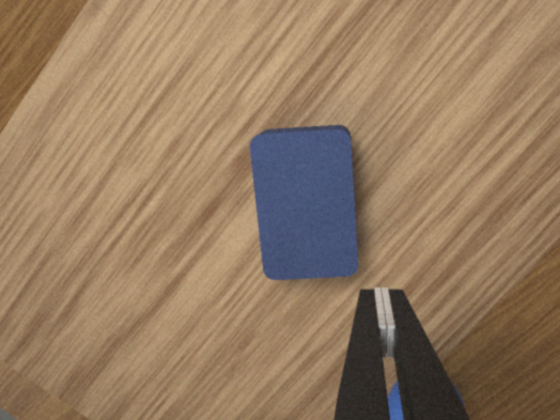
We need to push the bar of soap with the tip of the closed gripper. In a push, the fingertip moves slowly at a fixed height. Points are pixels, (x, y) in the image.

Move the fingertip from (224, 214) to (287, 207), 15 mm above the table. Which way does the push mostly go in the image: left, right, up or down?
right

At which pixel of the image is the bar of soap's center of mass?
(307, 201)

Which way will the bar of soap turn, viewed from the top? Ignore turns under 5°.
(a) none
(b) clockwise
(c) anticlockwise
a
